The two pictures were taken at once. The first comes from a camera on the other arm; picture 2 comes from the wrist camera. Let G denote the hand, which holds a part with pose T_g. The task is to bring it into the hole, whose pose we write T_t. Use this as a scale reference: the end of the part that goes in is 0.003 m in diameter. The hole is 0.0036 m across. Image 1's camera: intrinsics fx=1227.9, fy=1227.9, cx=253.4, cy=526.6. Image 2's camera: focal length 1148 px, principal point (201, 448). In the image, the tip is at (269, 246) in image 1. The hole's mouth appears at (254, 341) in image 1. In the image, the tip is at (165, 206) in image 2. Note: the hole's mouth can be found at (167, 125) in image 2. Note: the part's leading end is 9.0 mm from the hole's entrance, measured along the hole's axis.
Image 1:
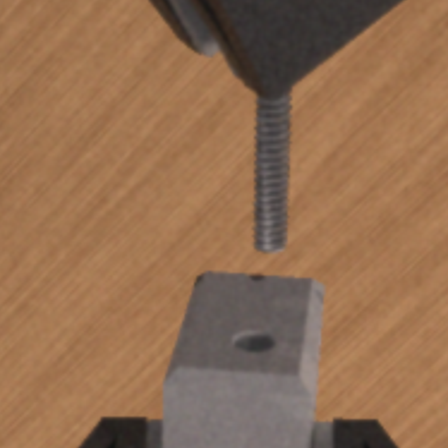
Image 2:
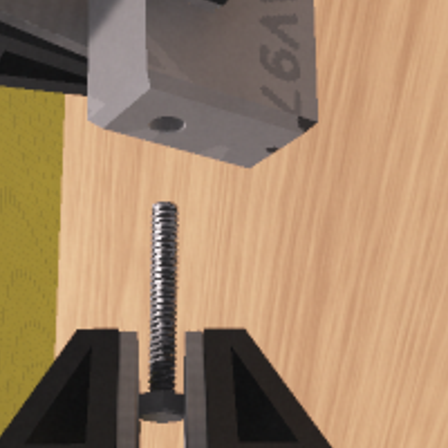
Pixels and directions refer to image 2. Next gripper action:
Move the part 1 mm nearer to the camera. Then slide it straight in.
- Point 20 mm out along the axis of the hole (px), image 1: (263, 117)
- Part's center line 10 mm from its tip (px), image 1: (272, 130)
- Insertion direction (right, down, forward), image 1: [-0.03, 0.80, 0.59]
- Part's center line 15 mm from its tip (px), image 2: (163, 338)
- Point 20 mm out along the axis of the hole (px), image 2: (169, 300)
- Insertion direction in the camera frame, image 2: [-0.01, -0.98, 0.19]
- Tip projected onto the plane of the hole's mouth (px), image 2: (164, 129)
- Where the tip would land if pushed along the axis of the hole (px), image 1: (265, 341)
